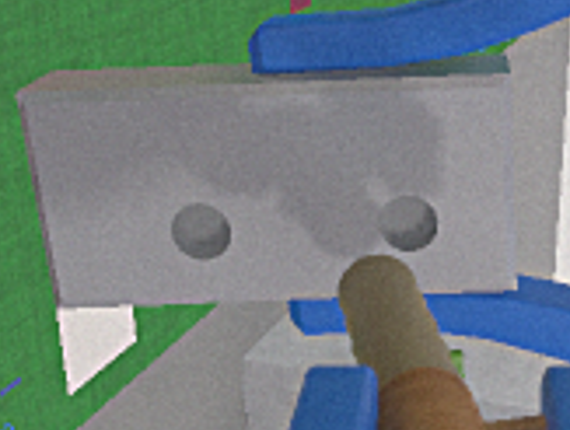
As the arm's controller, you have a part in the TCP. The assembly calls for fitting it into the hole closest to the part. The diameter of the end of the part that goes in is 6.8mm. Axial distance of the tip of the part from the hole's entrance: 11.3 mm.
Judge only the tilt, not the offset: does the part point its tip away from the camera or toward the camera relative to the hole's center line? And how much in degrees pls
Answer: 3° away
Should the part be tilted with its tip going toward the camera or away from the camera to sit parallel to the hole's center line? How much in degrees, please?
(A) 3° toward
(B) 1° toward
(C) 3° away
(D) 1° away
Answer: A
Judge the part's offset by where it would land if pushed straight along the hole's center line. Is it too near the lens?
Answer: No
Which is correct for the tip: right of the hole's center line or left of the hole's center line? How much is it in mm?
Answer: 3.4 mm left
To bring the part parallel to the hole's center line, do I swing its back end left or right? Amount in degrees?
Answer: 10° left
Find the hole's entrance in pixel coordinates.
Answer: (408, 223)
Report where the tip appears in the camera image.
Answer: (372, 278)
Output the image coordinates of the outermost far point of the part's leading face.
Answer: (368, 304)
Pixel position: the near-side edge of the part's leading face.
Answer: (376, 252)
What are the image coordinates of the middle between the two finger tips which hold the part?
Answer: (459, 408)
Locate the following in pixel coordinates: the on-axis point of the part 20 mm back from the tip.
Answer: (394, 339)
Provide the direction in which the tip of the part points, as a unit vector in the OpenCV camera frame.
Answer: [-0.22, -0.37, 0.91]
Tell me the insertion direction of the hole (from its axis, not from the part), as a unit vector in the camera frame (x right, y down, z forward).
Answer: [-0.03, -0.38, 0.92]
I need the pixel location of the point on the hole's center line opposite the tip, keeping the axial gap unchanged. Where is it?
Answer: (404, 251)
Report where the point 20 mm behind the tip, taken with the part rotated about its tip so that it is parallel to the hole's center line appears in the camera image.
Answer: (360, 342)
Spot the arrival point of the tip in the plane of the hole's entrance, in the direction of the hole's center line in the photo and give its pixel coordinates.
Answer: (378, 248)
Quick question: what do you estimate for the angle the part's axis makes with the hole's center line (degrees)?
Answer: 11
